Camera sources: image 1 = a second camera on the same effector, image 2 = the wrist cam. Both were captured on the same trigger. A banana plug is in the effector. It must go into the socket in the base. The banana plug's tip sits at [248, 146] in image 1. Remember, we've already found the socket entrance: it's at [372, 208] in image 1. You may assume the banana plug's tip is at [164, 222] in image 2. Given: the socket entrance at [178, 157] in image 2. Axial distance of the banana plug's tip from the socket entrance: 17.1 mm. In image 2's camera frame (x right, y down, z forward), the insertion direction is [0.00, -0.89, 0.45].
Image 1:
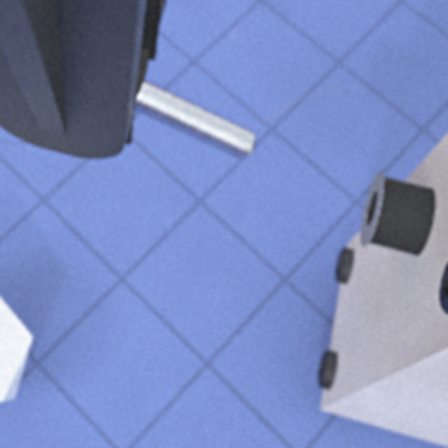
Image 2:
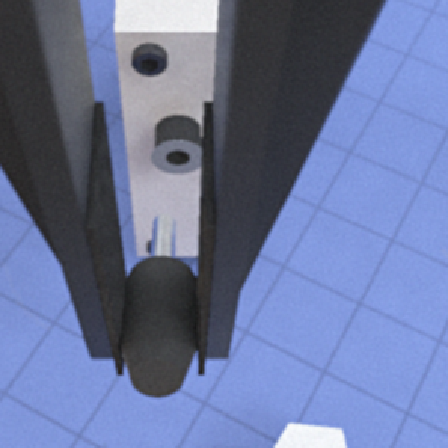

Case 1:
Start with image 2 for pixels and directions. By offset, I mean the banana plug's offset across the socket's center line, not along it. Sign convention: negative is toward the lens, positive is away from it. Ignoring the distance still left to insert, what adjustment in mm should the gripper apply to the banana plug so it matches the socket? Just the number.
4
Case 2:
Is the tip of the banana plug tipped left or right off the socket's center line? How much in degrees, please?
right, 0.9°
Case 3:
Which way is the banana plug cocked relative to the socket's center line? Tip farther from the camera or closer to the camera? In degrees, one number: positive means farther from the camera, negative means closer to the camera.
25.0
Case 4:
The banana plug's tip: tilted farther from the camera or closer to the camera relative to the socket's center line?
farther
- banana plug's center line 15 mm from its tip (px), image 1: [147, 98]
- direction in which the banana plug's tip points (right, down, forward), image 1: [0.87, 0.42, 0.26]
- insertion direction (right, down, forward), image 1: [0.96, 0.24, -0.12]
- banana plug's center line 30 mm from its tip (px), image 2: [159, 336]
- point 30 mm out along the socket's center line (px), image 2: [177, 300]
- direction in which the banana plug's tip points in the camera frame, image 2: [0.01, -0.62, 0.79]
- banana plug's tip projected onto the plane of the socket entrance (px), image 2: [165, 142]
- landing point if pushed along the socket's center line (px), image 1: [384, 181]
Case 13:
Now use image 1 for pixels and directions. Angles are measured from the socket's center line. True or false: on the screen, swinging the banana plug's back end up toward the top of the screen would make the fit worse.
True
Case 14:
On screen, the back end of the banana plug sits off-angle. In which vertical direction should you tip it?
Down
